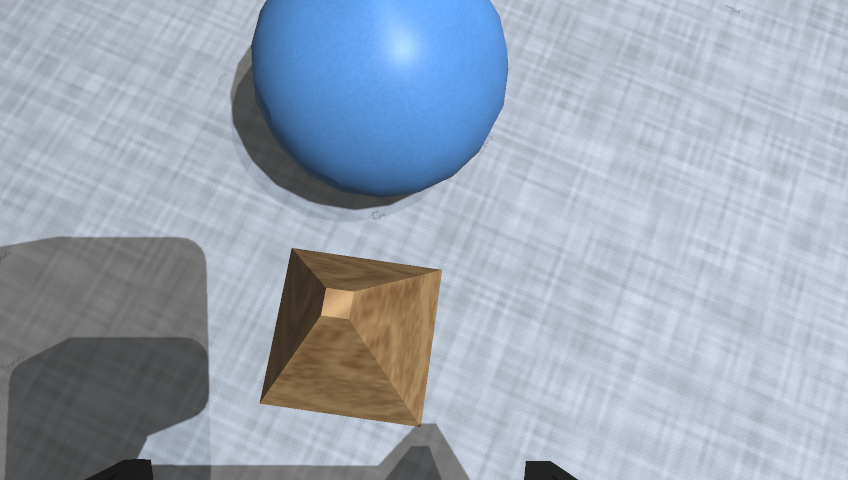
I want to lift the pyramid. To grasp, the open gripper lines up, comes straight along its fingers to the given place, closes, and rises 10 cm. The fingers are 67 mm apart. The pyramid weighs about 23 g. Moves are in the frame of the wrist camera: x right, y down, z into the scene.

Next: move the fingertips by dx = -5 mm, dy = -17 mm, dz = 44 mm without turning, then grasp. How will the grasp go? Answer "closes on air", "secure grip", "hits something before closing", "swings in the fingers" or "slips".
secure grip

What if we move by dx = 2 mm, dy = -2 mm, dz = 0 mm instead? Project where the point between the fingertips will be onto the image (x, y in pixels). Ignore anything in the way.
[353, 459]

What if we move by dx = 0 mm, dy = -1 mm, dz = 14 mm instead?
[349, 441]

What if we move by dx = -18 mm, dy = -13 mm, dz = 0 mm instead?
[242, 397]

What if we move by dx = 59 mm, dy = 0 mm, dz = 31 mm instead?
[612, 420]

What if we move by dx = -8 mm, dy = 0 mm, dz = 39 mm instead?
[330, 410]
